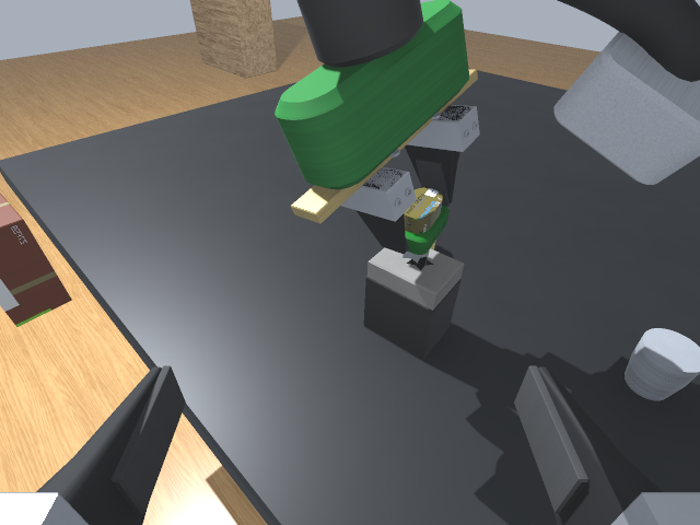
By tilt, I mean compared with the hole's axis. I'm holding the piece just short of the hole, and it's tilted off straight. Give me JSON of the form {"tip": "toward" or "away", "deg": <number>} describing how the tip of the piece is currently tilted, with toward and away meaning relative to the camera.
{"tip": "away", "deg": 3}
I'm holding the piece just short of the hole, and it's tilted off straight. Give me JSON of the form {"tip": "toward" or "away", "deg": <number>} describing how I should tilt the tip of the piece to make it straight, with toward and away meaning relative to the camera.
{"tip": "toward", "deg": 3}
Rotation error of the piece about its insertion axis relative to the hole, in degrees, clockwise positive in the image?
-8
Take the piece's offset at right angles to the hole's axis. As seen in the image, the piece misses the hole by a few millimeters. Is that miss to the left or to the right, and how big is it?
To the left, 4 mm
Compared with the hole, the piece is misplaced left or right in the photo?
Left
